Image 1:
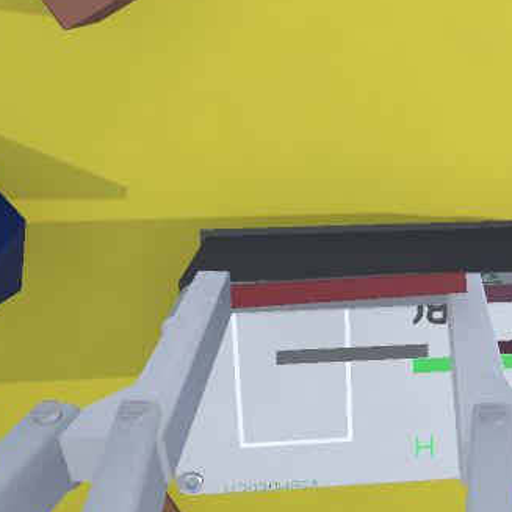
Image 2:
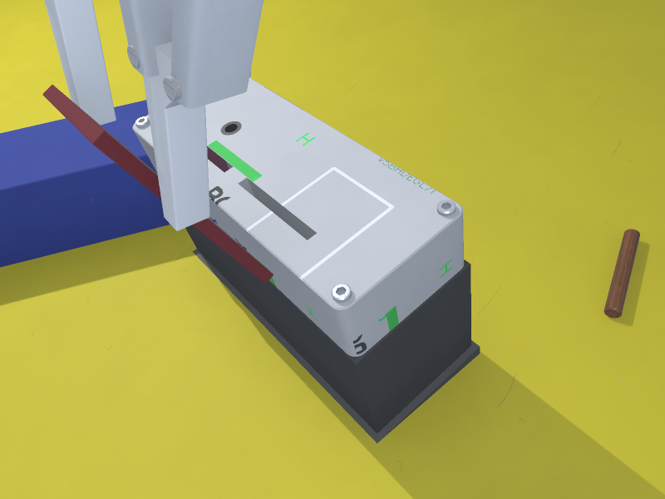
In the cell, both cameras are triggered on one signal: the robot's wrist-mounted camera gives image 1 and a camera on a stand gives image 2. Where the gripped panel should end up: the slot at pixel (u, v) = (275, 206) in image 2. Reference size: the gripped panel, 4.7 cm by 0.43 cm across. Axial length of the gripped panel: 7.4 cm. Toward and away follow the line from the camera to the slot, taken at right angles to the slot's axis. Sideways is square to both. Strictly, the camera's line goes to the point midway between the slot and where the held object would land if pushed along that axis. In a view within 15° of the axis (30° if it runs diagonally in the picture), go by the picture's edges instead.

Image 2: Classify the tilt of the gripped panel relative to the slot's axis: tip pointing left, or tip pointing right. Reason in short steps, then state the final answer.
Tip at [236, 249]
50 mm back along its center line: [136, 165]
If it were straight, that would be at [183, 141]
The difference has a component of 54.3 px left
At about 3.43 px/mm, that's 54.3 / 3.43 = 15.8 mm
Its rear end leans asin(15.8 / 50) = 18° that way, so its tip points right
So: Right

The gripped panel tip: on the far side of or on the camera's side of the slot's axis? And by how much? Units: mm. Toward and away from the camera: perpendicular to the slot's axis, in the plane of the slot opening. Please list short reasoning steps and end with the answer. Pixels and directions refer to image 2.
Image 2: tip at [236, 249], slot at [275, 206]
Image 1: tip at [314, 285], slot at [352, 354]
Let g be the gap along the axis, d the offset away from image 2's camera, and s the offset to the right in image 2
s ≈ -19.6 mm
In image 2 it looks -9.5 mm out along the axis: 0.74 g + 0.68 d + 0.04 s = -9.5
In image 1 it looks -9.2 mm across the axis (right is positive): 0.92 d - 0.39 s = -9.2
Solving: g = 5.0 mm, d = -18.3 mm
So: Camera's side, 18.3 mm

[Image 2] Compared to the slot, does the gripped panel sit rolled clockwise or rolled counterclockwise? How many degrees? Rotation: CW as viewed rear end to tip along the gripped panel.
0 degrees
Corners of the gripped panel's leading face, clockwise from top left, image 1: [232, 283], [391, 273], [392, 288], [233, 298]
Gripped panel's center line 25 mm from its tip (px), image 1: [324, 286]
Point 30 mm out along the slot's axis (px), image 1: [356, 398]
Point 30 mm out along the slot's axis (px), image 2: [253, 147]
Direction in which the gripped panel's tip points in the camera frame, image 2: [0.47, 0.50, 0.73]
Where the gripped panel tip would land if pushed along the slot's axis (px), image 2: [240, 257]
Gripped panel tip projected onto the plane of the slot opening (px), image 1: [314, 280]
